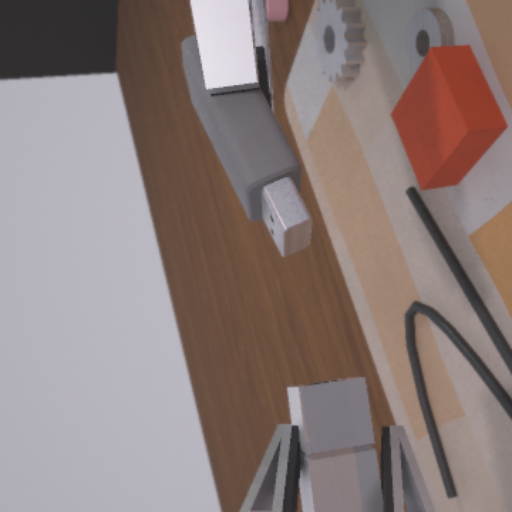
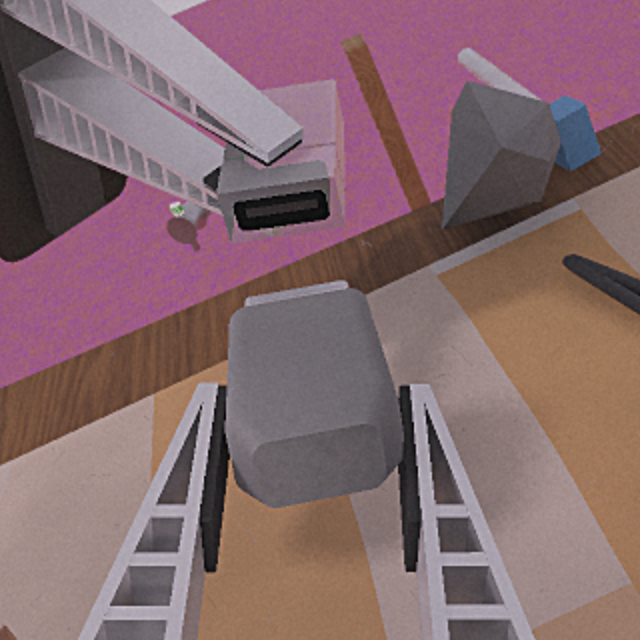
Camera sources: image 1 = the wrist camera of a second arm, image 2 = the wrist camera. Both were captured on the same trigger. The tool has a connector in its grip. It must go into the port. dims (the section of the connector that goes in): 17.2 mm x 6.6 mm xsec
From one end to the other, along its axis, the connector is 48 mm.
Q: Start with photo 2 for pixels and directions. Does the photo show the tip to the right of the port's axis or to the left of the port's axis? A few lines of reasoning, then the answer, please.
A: Tip at (298, 306), port at (281, 210)
Gap along the axis ≈ 28.9 mm
Pushed straight in, it lands at (303, 204)
Its miss has a component of 21.8 px to the right
Scale that way ≈ 5.31 px/mm
Offset = 21.8 / 5.31 = 4.1 mm
Answer: right
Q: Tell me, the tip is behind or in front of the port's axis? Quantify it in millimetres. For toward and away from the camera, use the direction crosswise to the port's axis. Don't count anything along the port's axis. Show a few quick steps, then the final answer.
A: Photo 2: tip at (298, 306), port at (281, 210)
Photo 1: tip at (297, 239), port at (323, 382)
Let g be the gap along the axis, d the offset away from photo 2's camera, and s the offset to the right in photo 2
s ≈ 4.1 mm
In photo 2 it looks 15.3 mm out along the axis: 0.59 g + 0.81 d - 0.02 s = 15.3
In photo 1 it looks 28.9 mm out along the axis: 1.0 g + 0.01 s = 28.9
Solving: g = 28.9 mm, d = -2.0 mm
Answer: in front, 2.0 mm
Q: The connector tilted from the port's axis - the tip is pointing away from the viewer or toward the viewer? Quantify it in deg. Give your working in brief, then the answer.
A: Tip at (298, 306)
30 mm back along its center line: (310, 393)
If it were straight, that would be at (291, 453)
The difference has a component of 50.7 px toward the viewer
At about 5.19 px/mm, that's 50.7 / 5.19 = 9.8 mm
Its rear end leans asin(9.8 / 30) = 19° that way, so its tip points away from the viewer
Answer: away, 19°
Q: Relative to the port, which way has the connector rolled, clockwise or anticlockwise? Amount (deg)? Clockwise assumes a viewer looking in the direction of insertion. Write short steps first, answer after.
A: Across its tip, its midline runs from (246, 316) to (350, 297)
Matched to the port, that would run from (247, 318) to (350, 295)
So it's rolled about 2° clockwise
Answer: clockwise, 2°
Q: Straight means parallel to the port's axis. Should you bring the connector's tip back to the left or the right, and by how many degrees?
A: The right, 4°
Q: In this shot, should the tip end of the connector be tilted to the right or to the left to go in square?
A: It should be tilted to the right.
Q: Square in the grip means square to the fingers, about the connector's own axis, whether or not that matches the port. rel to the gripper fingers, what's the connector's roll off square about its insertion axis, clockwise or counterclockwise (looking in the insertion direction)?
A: counterclockwise
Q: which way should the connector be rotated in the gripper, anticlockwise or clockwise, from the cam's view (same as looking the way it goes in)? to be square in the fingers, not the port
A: clockwise
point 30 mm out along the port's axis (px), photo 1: (302, 228)
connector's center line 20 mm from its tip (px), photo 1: (255, 157)
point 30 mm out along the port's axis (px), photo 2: (272, 318)
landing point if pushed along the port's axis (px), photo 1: (316, 383)
